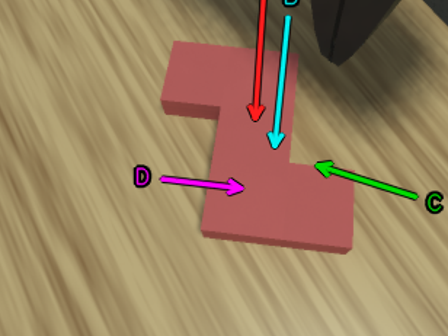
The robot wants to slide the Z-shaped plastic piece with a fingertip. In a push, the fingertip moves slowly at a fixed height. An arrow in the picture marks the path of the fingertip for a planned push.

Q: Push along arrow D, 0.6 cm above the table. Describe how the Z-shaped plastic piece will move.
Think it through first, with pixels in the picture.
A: The push goes from [162, 179] to [241, 188].
In the picture, it goes mostly right.
The center of mass is at [253, 140].
The push's line passes below the center of mass.
Pushing right, below the center of mass, turns it counterclockwise.
Answer: It slides, and turns counterclockwise by about 20° (seen from above).
